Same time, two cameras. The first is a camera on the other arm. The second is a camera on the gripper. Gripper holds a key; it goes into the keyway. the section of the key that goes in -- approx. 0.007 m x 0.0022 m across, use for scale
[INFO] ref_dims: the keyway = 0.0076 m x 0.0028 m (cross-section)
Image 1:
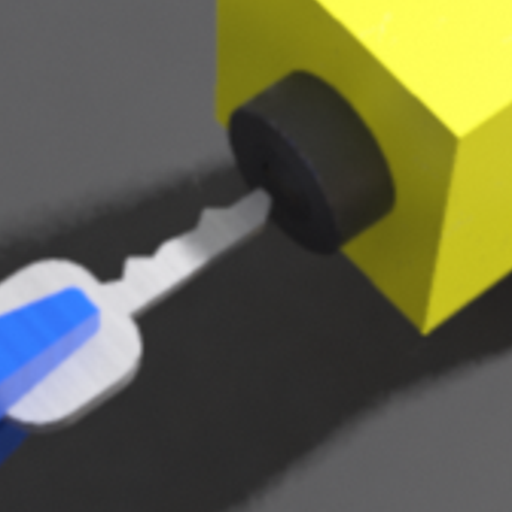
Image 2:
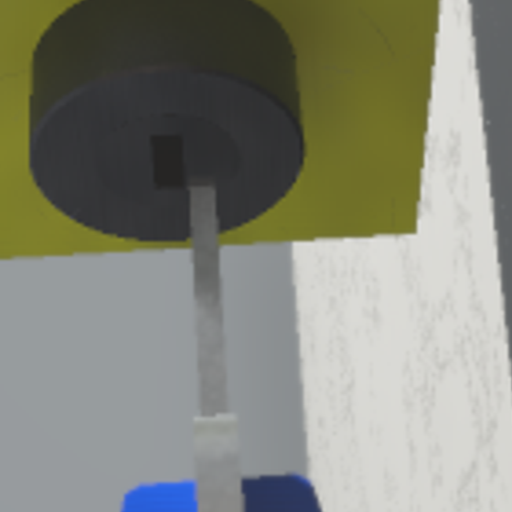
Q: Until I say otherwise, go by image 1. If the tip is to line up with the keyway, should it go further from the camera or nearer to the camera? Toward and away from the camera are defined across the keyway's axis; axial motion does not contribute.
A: nearer
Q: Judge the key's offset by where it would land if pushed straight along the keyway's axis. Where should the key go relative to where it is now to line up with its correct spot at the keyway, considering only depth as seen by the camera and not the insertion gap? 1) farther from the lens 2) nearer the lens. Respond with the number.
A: 2
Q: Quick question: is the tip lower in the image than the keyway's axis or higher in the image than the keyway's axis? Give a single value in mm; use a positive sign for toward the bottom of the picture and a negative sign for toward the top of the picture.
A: 0.3
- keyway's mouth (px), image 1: [281, 183]
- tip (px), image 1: [265, 197]
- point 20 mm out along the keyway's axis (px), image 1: [168, 260]
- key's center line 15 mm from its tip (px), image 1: [181, 254]
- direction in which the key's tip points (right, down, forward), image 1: [0.74, -0.54, 0.40]
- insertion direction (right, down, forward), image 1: [0.74, -0.54, 0.40]
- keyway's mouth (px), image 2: [168, 161]
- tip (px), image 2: [201, 184]
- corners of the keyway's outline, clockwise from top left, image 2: [150, 135], [181, 133], [185, 187], [155, 189]
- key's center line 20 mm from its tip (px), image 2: [212, 375]
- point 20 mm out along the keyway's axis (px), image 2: [175, 350]
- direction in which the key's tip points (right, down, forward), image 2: [-0.09, -0.76, 0.64]
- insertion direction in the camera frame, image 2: [-0.09, -0.76, 0.64]
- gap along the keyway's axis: 2.0 mm
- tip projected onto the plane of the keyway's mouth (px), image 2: [200, 166]
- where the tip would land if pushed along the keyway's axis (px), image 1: [276, 189]
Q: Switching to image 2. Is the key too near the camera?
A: No
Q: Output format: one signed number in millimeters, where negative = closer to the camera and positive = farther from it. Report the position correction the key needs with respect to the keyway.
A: -0.9
